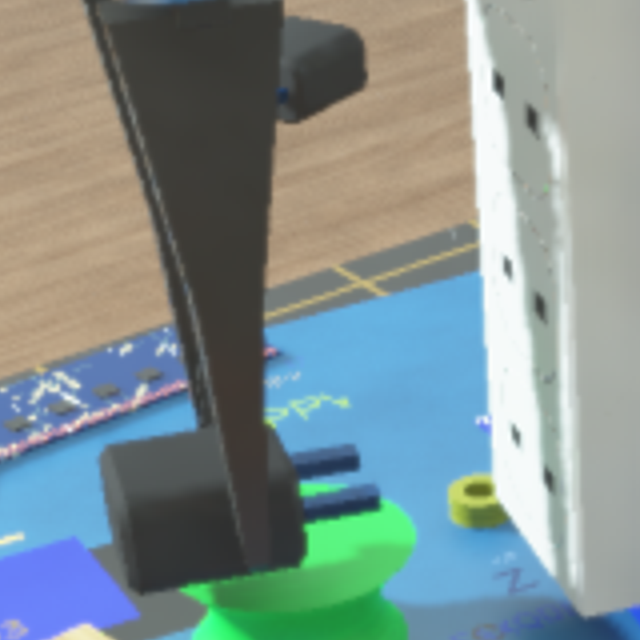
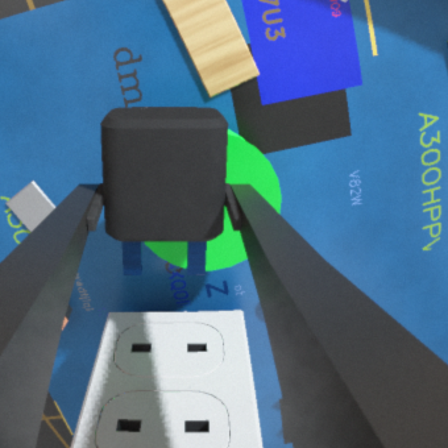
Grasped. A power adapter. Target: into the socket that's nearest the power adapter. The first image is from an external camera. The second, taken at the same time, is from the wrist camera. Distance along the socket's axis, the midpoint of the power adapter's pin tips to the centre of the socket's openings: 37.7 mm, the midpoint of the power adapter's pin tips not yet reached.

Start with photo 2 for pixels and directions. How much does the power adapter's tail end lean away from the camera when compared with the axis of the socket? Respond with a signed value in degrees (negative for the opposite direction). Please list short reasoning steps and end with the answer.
If it were straight, the power adapter would be seen about 59° from end-on
It's seen about 58° from end-on
Its tail end leans 59 - 58 = 1° nearer to the camera, so its tip points further from the camera
=> -1
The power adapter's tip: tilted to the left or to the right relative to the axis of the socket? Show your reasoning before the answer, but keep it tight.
Tip at (164,273)
50 mm back along its center line: (164,134)
If it were straight, that would be at (156,134)
The difference has a component of 8.3 px to the right
At about 3.22 px/mm, that's 8.3 / 3.22 = 2.6 mm
Its tail end leans asin(2.6 / 50) = 3° that way, so its tip points to the left
=> Left
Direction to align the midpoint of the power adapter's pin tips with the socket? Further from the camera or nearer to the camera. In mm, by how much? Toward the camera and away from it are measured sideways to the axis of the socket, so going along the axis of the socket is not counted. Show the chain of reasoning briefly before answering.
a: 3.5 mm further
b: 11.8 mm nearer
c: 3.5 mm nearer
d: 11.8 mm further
Photo 2: tip at (164,273), socket at (169,347)
Photo 1: tip at (368,476), socket at (531,457)
Let g be the gap along the axis, d the offset away from photo 2's camera, and s the offset to the right in photo 2
s ≈ 0.0 mm
In photo 2 it looks 26.3 mm out along the axis: 0.76 g + 0.65 d = 26.3
In photo 1 it looks -3.2 mm across the axis (down is positive): 0.91 d - 0.41 s = -3.2
Solving: g = 37.6 mm, d = -3.5 mm
=> a
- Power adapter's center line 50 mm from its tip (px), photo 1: (143,515)
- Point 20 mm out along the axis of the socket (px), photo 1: (446,475)
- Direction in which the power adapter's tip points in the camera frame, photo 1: [0.97, -0.19, 0.18]
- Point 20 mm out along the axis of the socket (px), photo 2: (166,308)
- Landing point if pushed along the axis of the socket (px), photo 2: (169,353)
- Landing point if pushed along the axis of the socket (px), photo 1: (530,443)
